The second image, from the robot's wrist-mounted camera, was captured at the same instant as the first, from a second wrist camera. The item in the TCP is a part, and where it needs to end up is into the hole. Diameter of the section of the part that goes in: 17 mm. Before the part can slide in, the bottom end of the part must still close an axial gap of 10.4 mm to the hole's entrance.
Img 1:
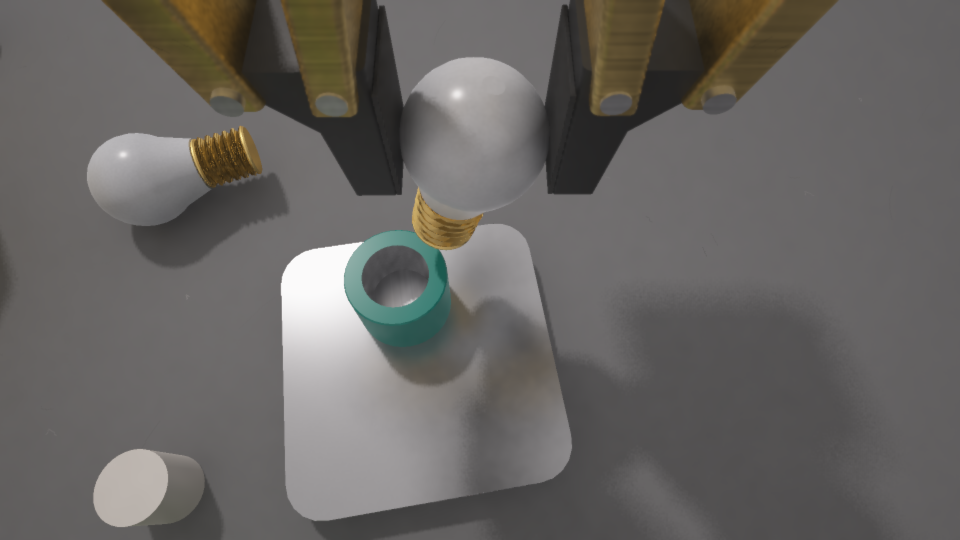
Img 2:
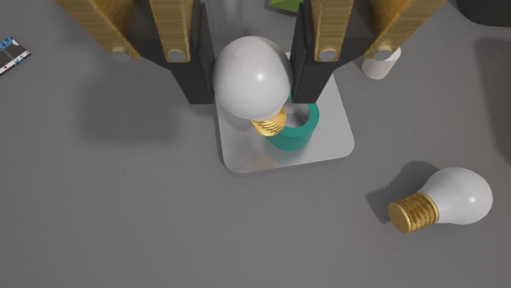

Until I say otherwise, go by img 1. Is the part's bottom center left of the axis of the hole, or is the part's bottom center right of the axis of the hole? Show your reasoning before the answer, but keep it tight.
Bottom at [443, 222], hole at [395, 275]
Gap along the axis ≈ 10.4 mm
Pushed straight in, it lands at [445, 240]
Its miss has a component of 56.6 px right
Scale that way ≈ 3.69 px/mm
Offset = 56.6 / 3.69 = 15.3 mm
=> Right
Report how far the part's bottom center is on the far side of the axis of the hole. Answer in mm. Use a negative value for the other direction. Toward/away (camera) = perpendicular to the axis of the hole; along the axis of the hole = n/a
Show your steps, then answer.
Img 1: bottom at [443, 222], hole at [395, 275]
Img 2: bottom at [269, 121], hole at [293, 112]
Let g be the gap along the axis, d the offset away from img 1's camera, and s the offset to the right in img 1
s ≈ 15.3 mm
In img 1 it looks 8.8 mm out along the axis: 0.41 g + 0.9 d - 0.12 s = 8.8
In img 2 it looks -6.7 mm out along the axis: 0.5 g - 0.75 d - 0.43 s = -6.7
Solving: g = 10.4 mm, d = 7.1 mm
=> +7.1
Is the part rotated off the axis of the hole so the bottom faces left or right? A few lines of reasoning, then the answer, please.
Bottom at [443, 222]
50 mm back along its center line: [492, 87]
If it were straight, that would be at [426, 84]
The difference has a component of 64.6 px right
At about 5.68 px/mm, that's 64.6 / 5.68 = 11.4 mm
Its rear end leans asin(11.4 / 50) = 13° that way, so its bottom points left
=> Left
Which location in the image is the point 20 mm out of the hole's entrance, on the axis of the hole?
[383, 242]
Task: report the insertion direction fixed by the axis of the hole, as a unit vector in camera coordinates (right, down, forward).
[0.00, 0.40, 0.92]
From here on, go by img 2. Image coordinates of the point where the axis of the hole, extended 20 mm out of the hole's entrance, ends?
[298, 91]
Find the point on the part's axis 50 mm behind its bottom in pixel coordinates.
[242, 54]
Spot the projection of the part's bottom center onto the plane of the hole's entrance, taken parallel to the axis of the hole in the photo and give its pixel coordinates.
[268, 130]
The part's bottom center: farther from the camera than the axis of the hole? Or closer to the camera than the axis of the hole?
Closer
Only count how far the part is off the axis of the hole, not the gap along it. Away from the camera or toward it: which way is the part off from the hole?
toward
